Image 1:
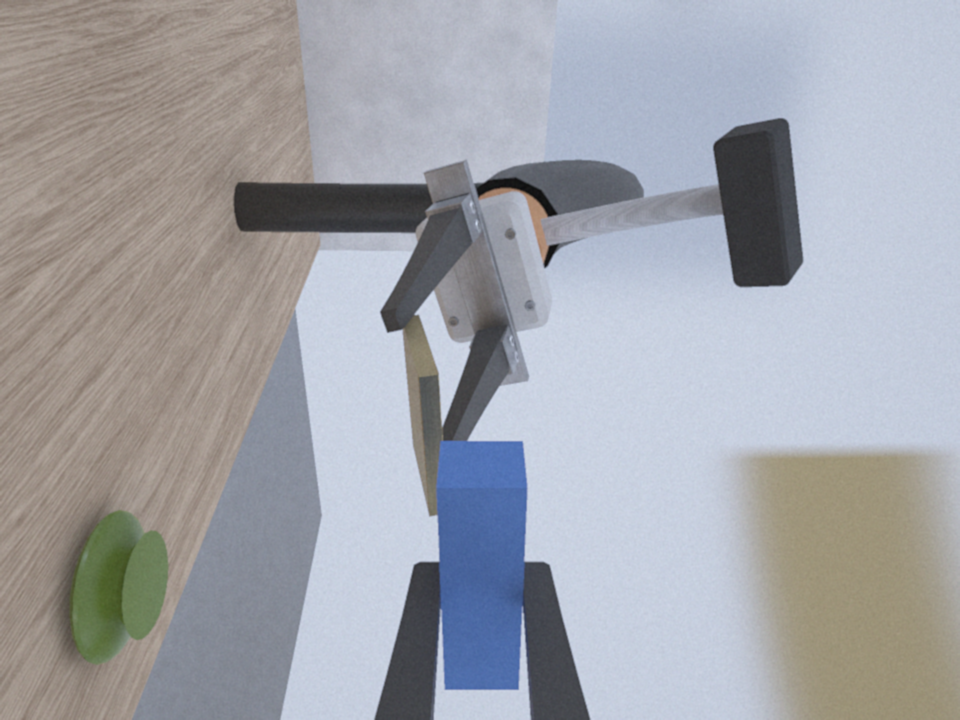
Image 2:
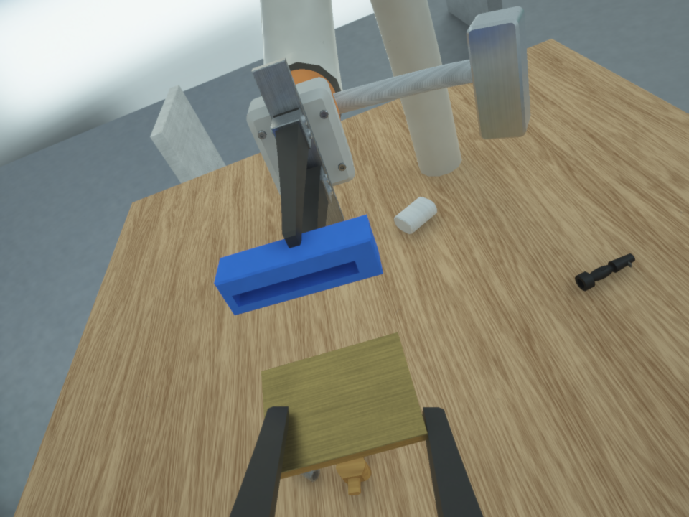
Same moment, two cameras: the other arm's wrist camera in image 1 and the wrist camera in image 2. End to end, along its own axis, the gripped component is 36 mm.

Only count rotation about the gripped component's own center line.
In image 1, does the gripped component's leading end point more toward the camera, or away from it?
Toward
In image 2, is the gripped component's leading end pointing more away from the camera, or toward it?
Away
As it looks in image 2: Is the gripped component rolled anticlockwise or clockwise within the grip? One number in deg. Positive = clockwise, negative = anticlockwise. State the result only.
-13
